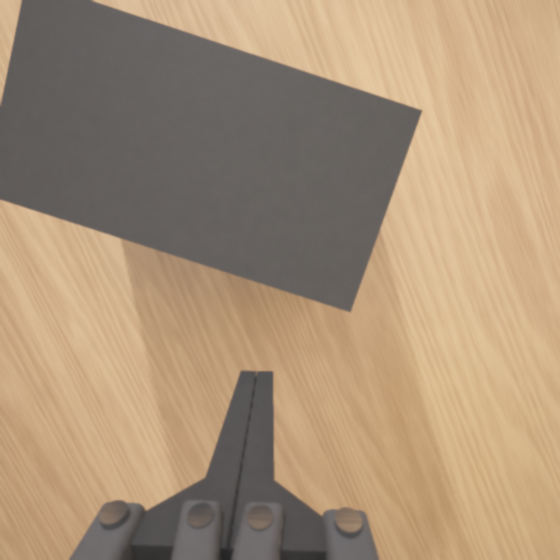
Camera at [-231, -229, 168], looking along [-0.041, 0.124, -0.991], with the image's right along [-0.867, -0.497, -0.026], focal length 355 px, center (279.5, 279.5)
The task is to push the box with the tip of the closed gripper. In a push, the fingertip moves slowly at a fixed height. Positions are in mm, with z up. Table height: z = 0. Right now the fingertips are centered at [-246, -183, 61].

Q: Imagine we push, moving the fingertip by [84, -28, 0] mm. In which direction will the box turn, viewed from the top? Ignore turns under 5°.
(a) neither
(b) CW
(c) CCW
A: b

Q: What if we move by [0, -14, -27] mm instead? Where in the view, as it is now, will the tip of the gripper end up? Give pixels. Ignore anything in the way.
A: [281, 327]

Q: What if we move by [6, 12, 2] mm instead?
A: [221, 413]

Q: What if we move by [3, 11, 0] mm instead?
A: [232, 413]

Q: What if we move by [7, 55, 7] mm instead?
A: [148, 530]

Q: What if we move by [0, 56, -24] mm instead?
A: [194, 476]

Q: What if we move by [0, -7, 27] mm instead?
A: [260, 412]
